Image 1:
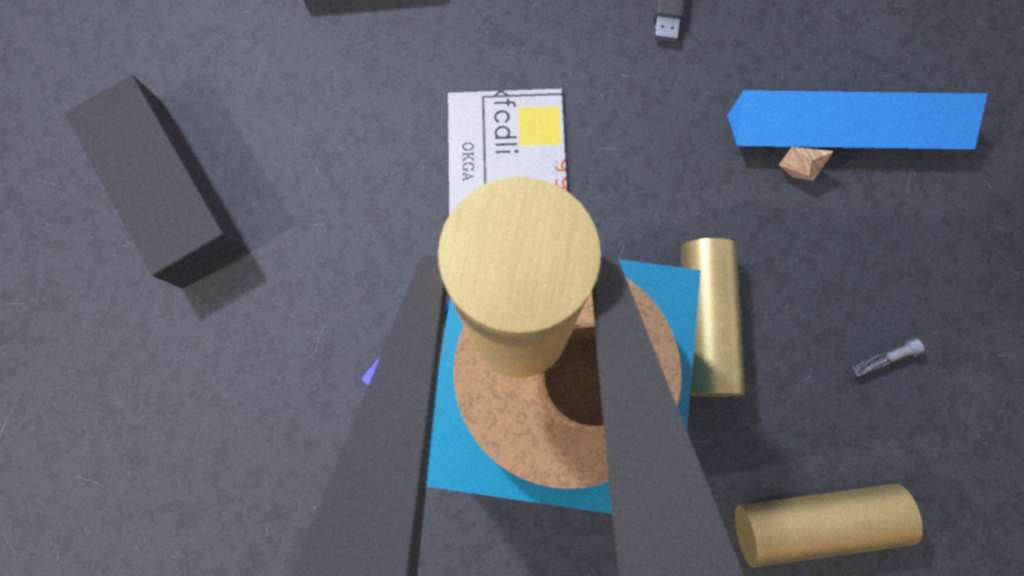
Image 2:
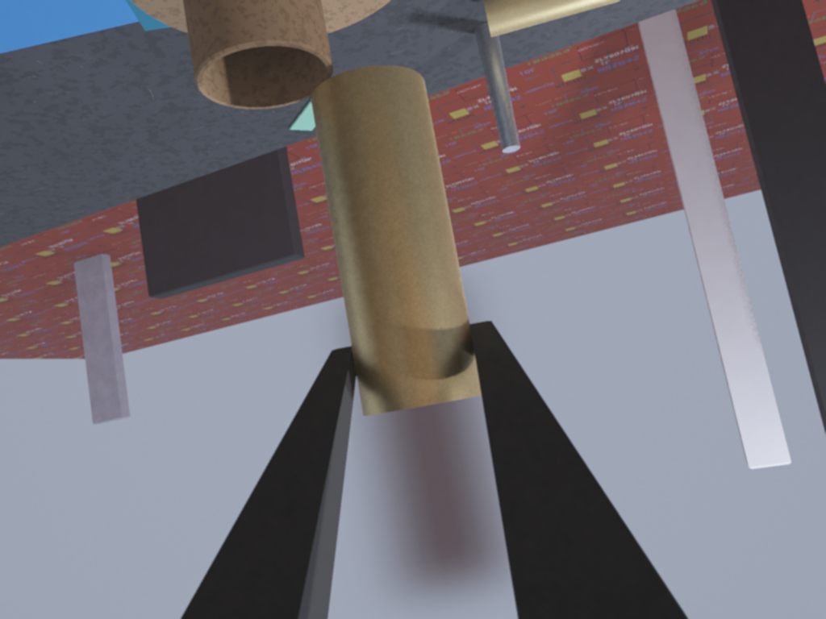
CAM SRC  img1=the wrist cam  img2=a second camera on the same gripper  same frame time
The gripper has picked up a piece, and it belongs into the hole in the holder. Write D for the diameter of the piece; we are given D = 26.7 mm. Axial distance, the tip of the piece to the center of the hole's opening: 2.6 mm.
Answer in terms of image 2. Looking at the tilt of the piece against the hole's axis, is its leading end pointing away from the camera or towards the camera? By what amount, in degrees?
towards, 1°
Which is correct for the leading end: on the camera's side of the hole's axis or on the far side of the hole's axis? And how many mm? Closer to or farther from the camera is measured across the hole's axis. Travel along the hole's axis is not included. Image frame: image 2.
far side, 9 mm
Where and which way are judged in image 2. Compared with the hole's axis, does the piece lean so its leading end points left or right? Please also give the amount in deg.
0°
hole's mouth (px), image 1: (593, 375)
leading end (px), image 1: (518, 328)
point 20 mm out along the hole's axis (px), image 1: (602, 368)
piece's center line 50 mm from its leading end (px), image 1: (519, 285)
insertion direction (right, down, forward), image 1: [0.01, 0.21, 0.98]
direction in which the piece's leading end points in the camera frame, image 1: [0.00, 0.22, 0.97]
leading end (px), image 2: (368, 93)
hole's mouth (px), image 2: (265, 79)
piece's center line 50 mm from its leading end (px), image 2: (405, 303)
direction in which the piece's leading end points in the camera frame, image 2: [-0.17, -0.98, 0.12]
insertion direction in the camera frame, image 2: [-0.18, -0.97, 0.14]
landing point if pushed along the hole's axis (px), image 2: (366, 83)
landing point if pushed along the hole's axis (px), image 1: (519, 330)
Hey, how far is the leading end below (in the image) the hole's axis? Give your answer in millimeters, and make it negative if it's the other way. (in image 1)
-12
